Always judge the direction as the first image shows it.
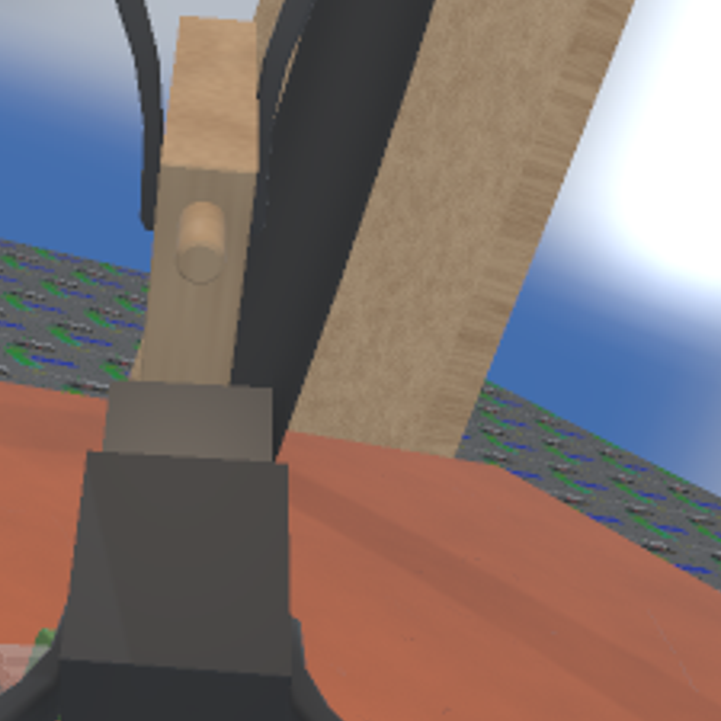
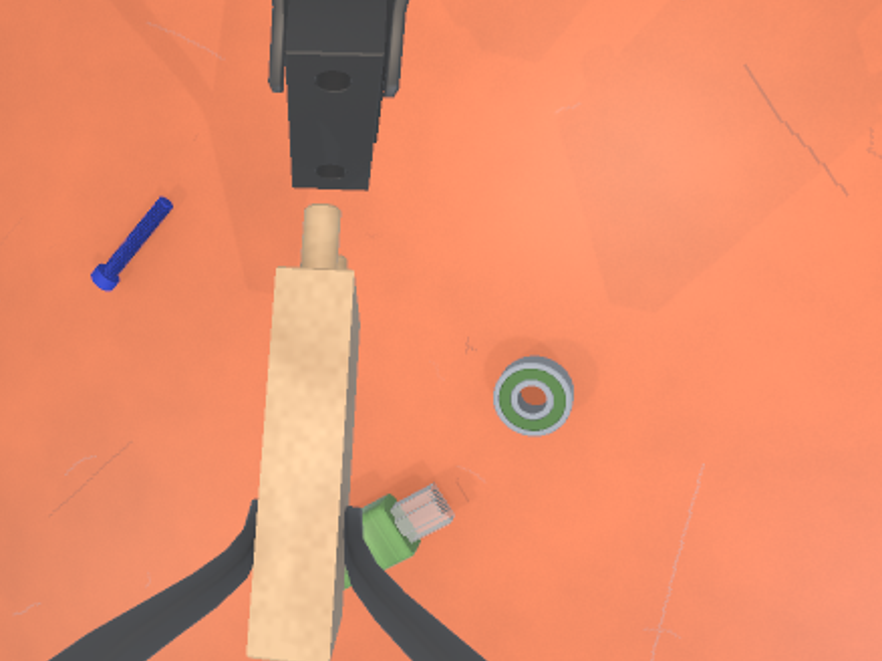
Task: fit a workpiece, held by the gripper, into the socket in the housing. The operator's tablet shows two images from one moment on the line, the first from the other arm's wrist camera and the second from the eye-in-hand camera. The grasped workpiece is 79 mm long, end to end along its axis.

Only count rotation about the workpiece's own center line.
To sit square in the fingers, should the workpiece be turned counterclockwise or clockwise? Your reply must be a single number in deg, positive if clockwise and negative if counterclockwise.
-3
